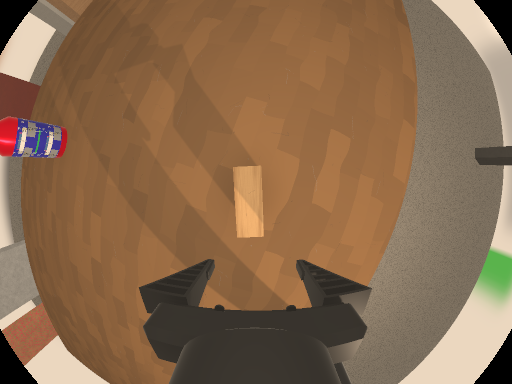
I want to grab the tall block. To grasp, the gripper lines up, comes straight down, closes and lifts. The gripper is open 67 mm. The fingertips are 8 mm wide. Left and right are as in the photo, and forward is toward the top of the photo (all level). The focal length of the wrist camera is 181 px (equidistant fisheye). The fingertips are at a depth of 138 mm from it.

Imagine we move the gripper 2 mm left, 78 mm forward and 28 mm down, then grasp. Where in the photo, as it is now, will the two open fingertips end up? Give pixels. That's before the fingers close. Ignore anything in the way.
(216, 168) and (291, 168)

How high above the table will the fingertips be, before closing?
53 mm

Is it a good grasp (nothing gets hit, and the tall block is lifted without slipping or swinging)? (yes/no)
yes

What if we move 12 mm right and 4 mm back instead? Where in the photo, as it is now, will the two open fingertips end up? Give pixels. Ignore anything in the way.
(229, 268) and (309, 266)

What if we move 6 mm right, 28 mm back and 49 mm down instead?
(230, 265) and (290, 265)
